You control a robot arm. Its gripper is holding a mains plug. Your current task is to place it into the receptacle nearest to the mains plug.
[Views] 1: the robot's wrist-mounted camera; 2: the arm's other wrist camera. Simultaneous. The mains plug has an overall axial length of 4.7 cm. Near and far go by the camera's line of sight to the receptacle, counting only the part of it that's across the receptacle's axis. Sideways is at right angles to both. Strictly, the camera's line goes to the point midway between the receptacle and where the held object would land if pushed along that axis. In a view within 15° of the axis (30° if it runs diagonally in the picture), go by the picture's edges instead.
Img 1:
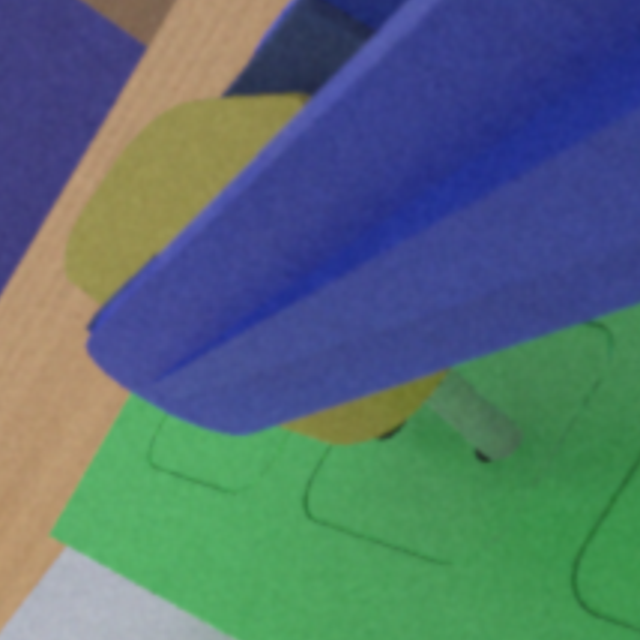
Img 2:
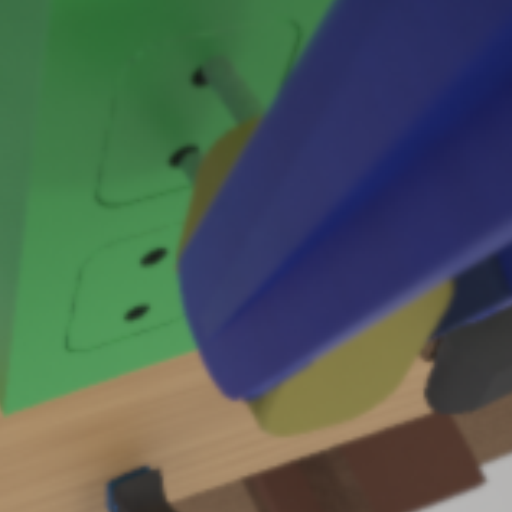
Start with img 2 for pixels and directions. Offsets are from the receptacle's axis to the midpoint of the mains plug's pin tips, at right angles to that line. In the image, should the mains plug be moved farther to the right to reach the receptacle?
No
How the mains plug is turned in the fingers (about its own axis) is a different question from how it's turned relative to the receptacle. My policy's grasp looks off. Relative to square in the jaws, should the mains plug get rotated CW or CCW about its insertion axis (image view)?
CCW
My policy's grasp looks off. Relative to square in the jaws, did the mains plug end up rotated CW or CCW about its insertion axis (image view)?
CW
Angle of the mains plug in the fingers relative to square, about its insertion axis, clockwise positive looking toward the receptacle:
+9°
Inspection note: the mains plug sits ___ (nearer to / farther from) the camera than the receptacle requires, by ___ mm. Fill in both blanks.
Nearer to, 2.0 mm
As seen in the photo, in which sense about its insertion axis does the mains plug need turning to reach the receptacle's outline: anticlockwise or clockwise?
anticlockwise
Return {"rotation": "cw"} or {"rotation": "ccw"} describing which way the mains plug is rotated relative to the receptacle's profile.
{"rotation": "cw"}
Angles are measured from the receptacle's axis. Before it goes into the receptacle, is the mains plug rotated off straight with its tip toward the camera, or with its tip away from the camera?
It's rotated with its tip away from the camera.
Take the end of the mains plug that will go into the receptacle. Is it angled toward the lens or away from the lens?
Away from the lens
